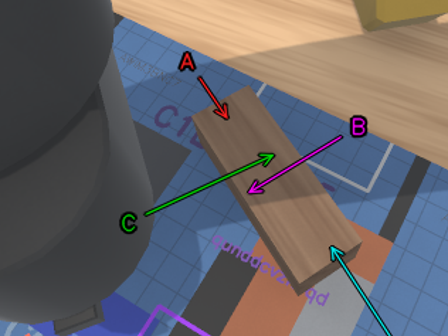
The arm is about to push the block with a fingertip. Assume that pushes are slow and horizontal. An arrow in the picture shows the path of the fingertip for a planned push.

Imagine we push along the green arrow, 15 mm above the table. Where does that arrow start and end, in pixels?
From (145, 214) to (272, 155)

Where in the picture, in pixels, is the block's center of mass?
(272, 186)

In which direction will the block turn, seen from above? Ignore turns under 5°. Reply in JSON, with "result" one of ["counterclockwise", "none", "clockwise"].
{"result": "clockwise"}
